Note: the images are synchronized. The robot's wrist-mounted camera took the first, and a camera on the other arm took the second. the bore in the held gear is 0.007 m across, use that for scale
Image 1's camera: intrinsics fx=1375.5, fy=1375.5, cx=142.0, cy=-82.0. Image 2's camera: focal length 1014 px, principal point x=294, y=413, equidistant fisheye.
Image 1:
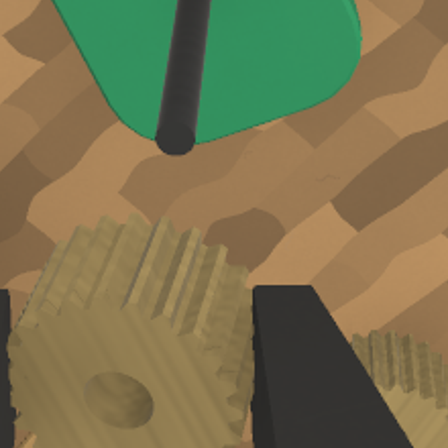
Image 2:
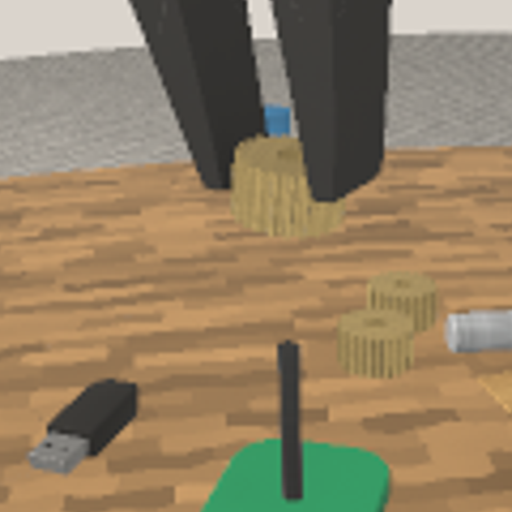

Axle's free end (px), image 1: x=175, y=139
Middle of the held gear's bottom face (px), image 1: x=152, y=309
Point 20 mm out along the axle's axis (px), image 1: x=161, y=239
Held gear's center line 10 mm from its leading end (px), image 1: x=127, y=376
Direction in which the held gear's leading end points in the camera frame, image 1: [0.25, -0.40, 0.88]
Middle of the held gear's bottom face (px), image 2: x=287, y=213
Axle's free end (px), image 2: x=288, y=345
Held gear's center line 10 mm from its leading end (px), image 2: x=291, y=170
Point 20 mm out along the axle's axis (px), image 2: x=286, y=262
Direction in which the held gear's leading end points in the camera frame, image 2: [-0.09, 0.81, 0.58]
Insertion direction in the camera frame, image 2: [0.02, 0.87, 0.50]
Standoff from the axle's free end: 30.8 mm
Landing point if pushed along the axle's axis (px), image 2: x=290, y=344
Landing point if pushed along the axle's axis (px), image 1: x=175, y=143
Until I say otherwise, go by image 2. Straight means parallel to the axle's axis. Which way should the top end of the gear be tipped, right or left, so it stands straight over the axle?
It should be tipped left.
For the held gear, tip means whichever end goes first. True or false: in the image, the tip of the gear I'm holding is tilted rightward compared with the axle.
False
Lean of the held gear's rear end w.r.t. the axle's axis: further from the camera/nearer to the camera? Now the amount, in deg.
Nearer, 6°
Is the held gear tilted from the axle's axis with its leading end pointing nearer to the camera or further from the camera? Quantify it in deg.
Further, 6°
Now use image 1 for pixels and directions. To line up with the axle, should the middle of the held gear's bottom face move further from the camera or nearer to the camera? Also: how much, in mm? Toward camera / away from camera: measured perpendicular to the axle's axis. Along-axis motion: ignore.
Nearer, 0.7 mm
